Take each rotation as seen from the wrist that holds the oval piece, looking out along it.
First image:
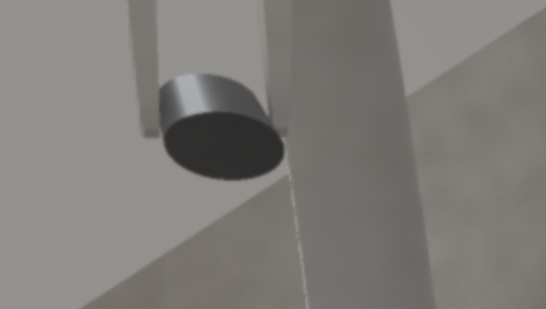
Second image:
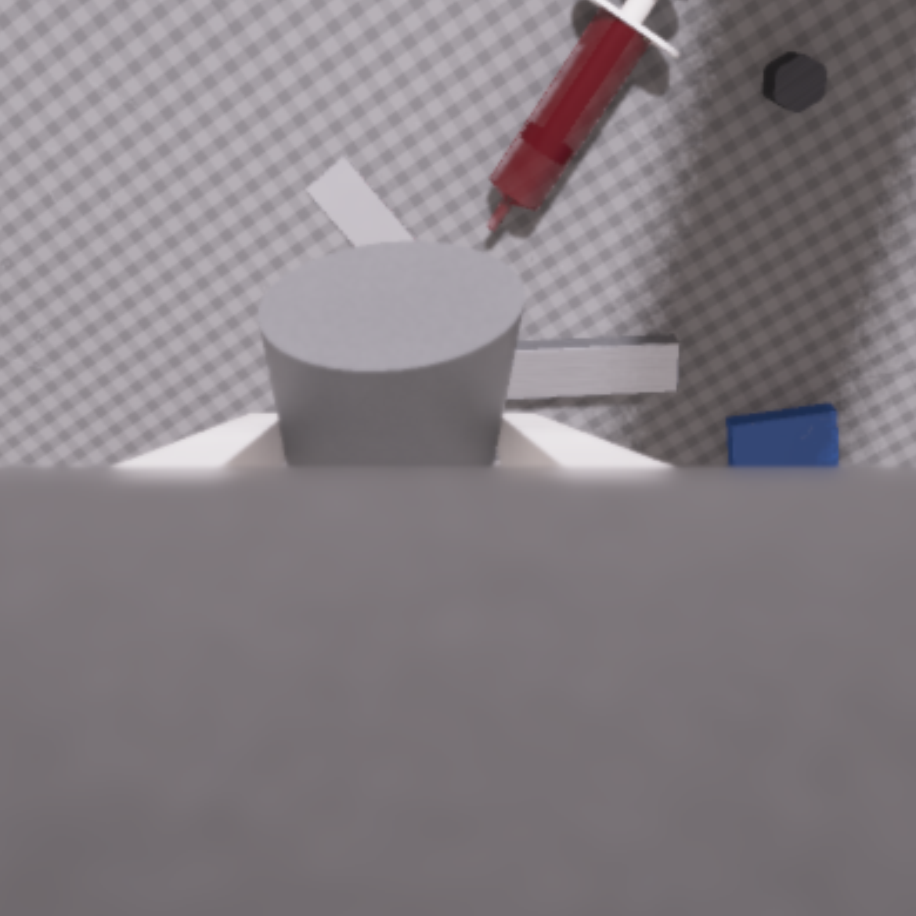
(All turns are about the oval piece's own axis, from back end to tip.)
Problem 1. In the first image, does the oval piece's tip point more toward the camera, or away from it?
Toward
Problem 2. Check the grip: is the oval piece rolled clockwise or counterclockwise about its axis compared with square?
Counterclockwise
